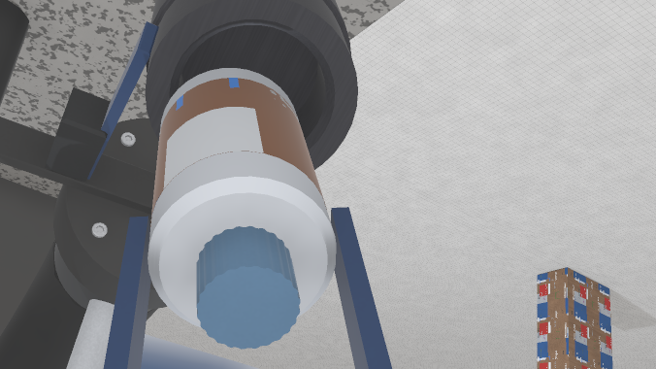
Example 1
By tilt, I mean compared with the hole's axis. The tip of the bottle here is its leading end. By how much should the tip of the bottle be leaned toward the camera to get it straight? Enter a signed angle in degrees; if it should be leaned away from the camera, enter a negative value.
4°
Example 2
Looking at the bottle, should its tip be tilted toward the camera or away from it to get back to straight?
toward
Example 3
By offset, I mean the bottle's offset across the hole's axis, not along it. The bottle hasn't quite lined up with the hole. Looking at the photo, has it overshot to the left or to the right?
It has overshot to the left.
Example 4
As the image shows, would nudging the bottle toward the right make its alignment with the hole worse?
No
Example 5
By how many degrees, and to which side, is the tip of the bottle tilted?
2° to the left
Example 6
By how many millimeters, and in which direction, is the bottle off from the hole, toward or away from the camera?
7.4 mm away from the camera
